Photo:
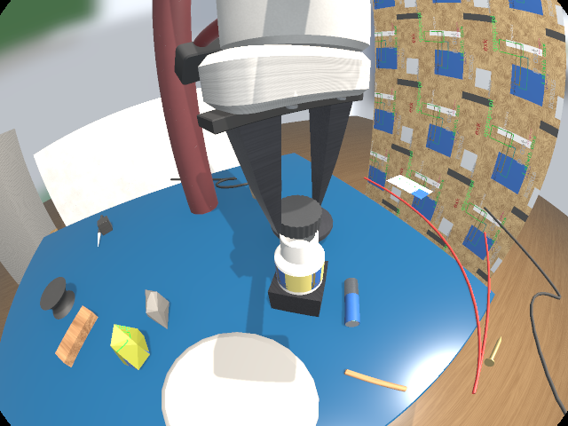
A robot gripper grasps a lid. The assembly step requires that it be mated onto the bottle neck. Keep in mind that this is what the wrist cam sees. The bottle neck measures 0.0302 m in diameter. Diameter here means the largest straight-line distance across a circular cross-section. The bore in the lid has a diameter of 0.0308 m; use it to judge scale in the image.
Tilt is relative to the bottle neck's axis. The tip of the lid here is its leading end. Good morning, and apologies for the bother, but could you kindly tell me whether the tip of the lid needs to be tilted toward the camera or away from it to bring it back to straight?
Toward

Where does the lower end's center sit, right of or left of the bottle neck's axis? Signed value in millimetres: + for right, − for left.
-1.1

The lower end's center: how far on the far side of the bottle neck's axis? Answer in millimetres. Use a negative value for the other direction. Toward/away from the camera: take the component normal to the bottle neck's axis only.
-1.1

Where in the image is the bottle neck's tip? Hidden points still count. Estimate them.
[299, 233]

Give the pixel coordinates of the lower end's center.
[297, 221]

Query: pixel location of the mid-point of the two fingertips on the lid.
[297, 219]

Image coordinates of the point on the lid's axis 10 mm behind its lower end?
[297, 210]

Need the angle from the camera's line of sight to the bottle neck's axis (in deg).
49

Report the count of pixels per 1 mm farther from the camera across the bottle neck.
0.9

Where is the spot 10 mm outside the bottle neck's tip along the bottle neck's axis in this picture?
[298, 223]

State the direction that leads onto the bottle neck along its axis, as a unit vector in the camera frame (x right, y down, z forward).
[0.06, 0.82, 0.58]

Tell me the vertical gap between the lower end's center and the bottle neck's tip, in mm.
12.6

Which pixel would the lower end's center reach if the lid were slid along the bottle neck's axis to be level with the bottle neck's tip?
[297, 234]

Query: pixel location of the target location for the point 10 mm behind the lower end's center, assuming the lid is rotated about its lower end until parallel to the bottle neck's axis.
[296, 210]
